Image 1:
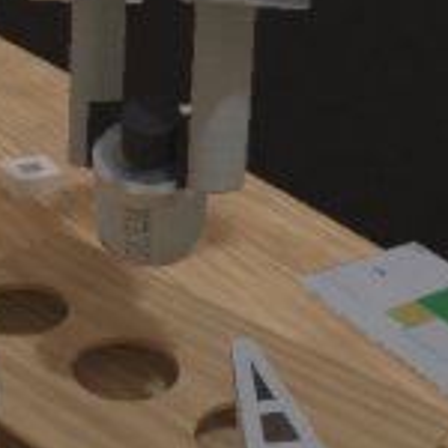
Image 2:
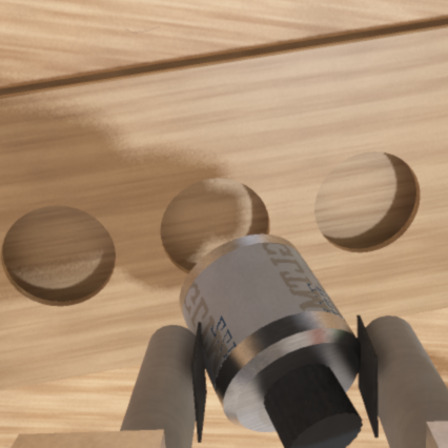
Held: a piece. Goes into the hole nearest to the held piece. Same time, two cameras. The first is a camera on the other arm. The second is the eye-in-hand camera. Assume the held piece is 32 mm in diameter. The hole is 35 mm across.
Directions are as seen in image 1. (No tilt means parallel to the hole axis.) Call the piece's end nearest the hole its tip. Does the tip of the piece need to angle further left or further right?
Further left
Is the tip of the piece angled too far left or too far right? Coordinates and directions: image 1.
Too far right
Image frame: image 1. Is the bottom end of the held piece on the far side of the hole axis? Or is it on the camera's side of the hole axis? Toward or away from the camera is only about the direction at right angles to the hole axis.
Far side
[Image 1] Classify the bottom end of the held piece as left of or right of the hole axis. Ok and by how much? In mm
5.3 mm right
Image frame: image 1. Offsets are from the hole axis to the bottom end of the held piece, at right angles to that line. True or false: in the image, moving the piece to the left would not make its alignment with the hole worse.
True
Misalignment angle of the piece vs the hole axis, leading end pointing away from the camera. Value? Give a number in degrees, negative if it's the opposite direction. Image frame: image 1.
20
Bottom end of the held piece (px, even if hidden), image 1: (150, 230)
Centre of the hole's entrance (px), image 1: (125, 367)
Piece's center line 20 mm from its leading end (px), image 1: (151, 183)
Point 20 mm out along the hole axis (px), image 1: (128, 315)
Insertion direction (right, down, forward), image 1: [-0.06, 0.88, 0.47]
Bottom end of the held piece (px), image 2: (238, 279)
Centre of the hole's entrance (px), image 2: (215, 230)
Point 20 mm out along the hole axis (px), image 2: (225, 259)
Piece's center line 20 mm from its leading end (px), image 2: (272, 341)
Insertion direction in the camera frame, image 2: [-0.12, -0.37, 0.92]
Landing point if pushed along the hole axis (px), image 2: (213, 207)
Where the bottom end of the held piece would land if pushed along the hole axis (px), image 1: (142, 357)
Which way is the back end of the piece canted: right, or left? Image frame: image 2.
It's canted right.
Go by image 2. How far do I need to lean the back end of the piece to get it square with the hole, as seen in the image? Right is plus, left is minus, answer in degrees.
-8°
